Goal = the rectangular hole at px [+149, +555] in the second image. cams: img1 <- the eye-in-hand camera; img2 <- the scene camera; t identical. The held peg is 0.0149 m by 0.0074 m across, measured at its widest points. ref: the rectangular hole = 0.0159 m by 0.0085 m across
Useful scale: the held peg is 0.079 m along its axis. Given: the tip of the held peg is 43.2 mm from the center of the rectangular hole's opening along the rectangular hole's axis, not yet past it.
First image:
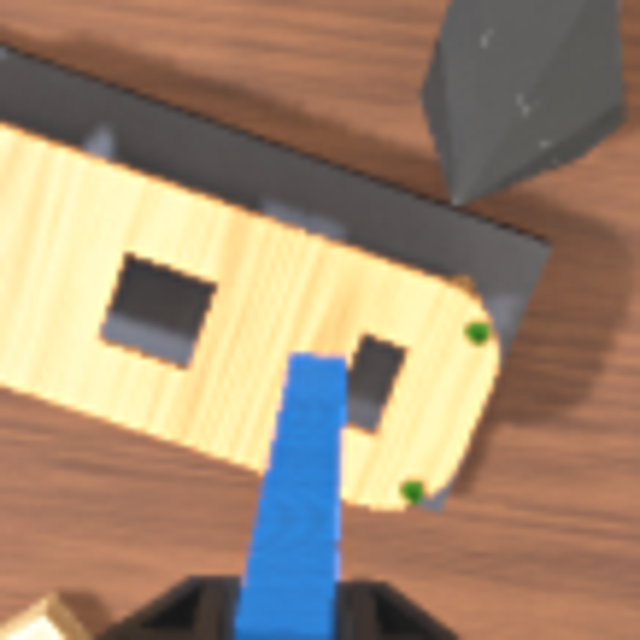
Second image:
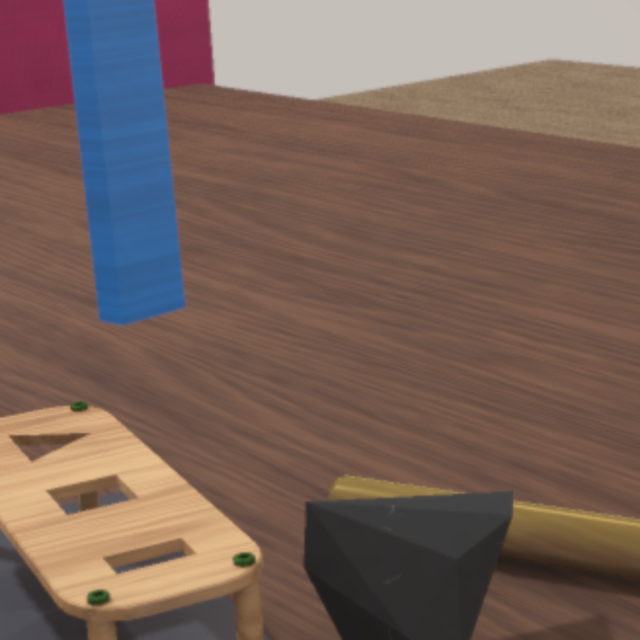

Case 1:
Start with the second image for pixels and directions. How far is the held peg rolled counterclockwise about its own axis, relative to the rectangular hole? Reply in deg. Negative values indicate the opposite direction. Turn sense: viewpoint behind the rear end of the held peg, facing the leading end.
18

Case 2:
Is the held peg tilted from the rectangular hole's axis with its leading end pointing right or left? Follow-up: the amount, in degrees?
right, 1 degree

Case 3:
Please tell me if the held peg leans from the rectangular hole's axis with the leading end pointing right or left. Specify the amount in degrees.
right, 1 degree

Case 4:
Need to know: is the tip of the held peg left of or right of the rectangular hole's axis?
right

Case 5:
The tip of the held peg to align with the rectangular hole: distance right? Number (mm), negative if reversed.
-2.8

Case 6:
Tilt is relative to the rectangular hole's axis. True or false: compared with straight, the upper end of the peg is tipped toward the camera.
False

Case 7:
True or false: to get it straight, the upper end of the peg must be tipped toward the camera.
True

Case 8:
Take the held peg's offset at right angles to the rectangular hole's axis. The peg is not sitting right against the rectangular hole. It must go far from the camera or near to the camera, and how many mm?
Near to the camera, by 13.3 mm.

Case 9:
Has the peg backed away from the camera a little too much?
Yes

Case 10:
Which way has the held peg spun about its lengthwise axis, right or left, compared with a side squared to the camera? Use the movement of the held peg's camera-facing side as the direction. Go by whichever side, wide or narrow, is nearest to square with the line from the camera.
right
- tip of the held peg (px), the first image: [316, 409]
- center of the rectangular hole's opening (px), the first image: [369, 385]
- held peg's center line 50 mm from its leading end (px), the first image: [297, 566]
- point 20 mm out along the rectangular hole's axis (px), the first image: [375, 426]
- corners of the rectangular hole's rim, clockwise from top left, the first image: [362, 330], [413, 348], [377, 438], [327, 421]
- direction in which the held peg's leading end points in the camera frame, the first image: [0.06, -0.29, 0.95]
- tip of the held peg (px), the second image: [142, 314]
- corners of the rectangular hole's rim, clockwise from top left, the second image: [102, 557], [181, 537], [197, 553], [116, 574]
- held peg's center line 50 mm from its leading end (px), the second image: [114, 50]
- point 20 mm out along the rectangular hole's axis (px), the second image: [140, 455]
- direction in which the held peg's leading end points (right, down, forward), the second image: [0.08, 0.98, 0.20]
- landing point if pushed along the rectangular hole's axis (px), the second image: [162, 525]
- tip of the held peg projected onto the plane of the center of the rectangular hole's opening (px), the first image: [314, 322]
